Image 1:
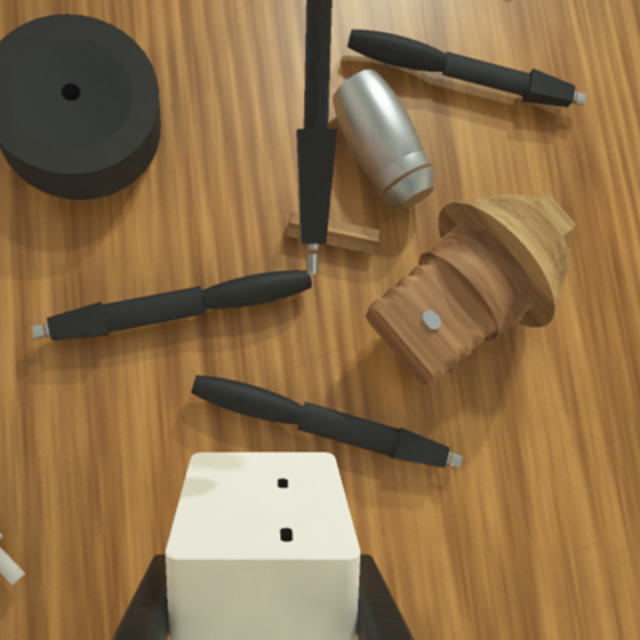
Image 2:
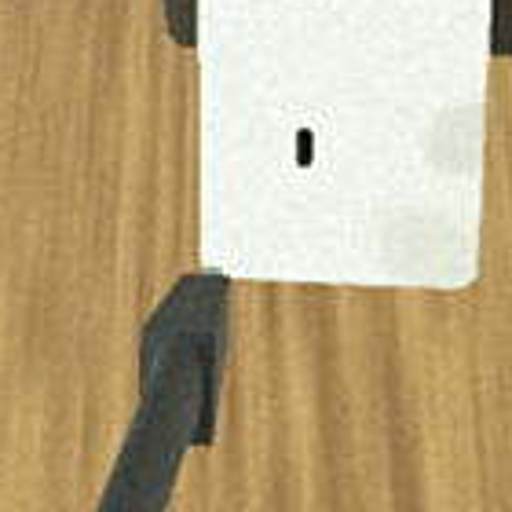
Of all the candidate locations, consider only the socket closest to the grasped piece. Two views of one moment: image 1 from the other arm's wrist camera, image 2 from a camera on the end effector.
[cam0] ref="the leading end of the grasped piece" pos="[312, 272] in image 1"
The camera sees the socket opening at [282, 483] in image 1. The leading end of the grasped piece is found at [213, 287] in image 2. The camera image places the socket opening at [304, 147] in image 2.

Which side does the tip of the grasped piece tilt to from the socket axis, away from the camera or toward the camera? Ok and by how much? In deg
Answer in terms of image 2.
Away, 2°
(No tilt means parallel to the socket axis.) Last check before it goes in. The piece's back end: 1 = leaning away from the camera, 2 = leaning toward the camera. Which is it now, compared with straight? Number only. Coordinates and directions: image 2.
2
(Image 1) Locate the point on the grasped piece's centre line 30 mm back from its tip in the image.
[317, 65]
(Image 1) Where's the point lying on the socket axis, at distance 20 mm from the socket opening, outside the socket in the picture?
[283, 374]
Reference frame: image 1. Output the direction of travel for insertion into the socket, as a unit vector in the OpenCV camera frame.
[0.00, 0.96, 0.28]
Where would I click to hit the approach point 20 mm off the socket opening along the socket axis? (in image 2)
[284, 221]
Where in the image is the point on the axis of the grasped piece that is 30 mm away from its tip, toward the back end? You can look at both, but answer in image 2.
[158, 438]
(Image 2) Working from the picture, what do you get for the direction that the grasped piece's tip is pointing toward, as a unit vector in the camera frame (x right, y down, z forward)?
[0.19, -0.33, 0.92]
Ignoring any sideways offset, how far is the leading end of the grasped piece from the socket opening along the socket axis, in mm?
37 mm
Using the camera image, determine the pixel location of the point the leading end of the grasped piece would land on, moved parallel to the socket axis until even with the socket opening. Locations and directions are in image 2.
[261, 140]
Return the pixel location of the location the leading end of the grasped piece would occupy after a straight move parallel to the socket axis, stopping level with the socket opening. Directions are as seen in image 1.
[307, 484]
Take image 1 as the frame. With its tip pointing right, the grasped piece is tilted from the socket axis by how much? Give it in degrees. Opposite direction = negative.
0
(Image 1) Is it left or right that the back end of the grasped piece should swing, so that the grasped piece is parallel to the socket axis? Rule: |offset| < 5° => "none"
none
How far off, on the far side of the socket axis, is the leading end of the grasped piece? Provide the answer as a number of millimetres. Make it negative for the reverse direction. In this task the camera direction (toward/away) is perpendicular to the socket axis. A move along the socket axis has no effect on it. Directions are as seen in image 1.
0
